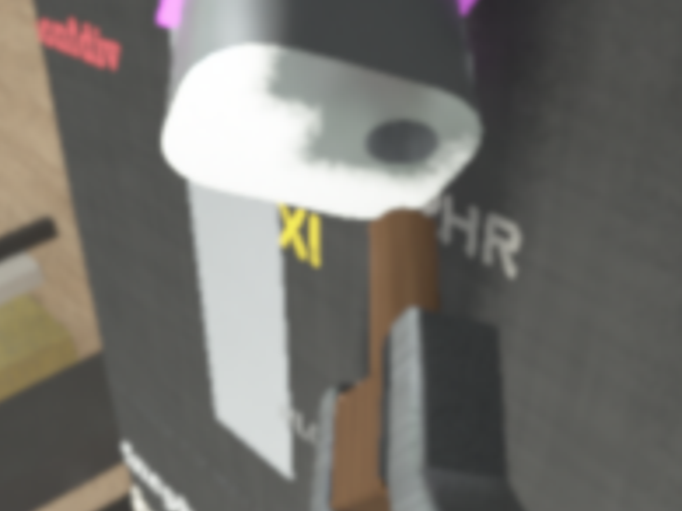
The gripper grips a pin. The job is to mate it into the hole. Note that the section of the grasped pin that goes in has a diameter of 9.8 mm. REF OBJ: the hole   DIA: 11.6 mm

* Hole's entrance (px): [401, 143]
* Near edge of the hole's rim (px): [399, 119]
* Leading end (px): [402, 216]
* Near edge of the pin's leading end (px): [401, 205]
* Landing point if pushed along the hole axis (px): [398, 149]

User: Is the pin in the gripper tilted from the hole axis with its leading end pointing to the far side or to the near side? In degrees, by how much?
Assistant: Near side, 2 degrees
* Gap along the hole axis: 12.2 mm
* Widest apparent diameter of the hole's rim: 76 px
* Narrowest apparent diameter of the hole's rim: 46 px
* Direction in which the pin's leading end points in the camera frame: [0.07, -0.93, 0.35]
